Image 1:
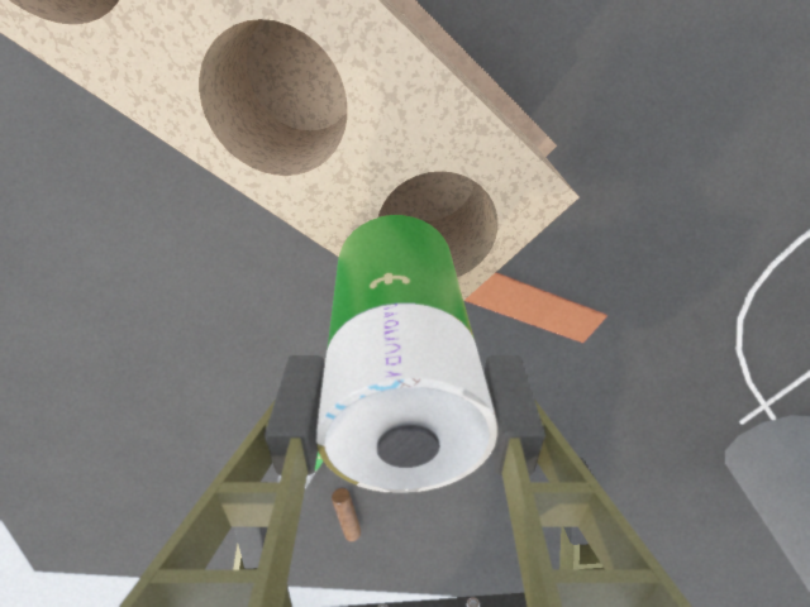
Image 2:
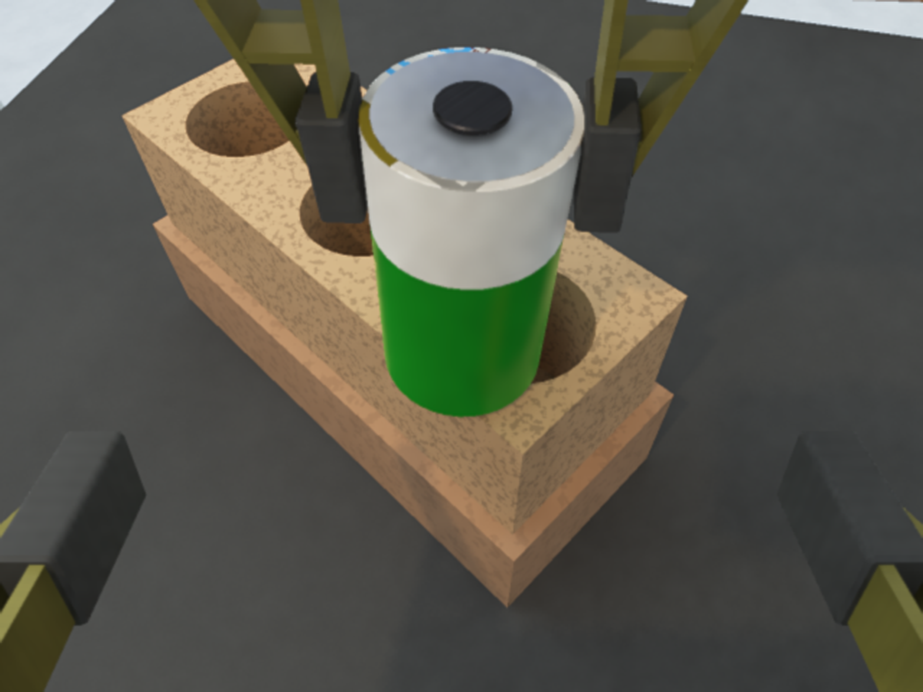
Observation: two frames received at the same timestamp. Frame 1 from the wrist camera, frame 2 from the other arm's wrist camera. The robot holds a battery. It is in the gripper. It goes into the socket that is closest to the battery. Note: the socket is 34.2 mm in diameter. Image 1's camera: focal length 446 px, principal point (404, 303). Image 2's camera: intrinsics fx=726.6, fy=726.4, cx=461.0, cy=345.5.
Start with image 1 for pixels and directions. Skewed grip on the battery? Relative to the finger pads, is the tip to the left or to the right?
Left
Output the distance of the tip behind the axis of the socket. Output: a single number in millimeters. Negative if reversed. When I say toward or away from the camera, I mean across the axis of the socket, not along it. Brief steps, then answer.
Image 1: tip at (395, 266), socket at (437, 230)
Image 2: tip at (462, 350), socket at (519, 319)
Let g be the gap along the axis, d the offset away from image 1's camera, and s the offset to the right in image 1
s ≈ -12.8 mm
In image 1 it looks 7.9 mm out along the axis: 0.46 g + 0.88 d + 0.1 s = 7.9
In image 2 it looks -7.7 mm out along the axis: 0.61 g - 0.78 d + 0.09 s = -7.7
Solving: g = 1.6 mm, d = 9.6 mm
=> 9.6
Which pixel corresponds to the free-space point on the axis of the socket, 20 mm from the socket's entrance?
(443, 268)
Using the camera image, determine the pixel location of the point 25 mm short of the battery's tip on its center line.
(399, 320)
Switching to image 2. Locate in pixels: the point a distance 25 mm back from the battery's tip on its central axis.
(465, 273)
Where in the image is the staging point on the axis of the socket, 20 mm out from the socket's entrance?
(524, 258)
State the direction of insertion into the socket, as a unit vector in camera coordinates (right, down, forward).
[0.01, 0.58, 0.81]
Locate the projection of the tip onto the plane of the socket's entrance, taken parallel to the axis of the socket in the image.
(462, 355)
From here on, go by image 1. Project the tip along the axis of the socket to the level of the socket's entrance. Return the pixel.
(395, 263)
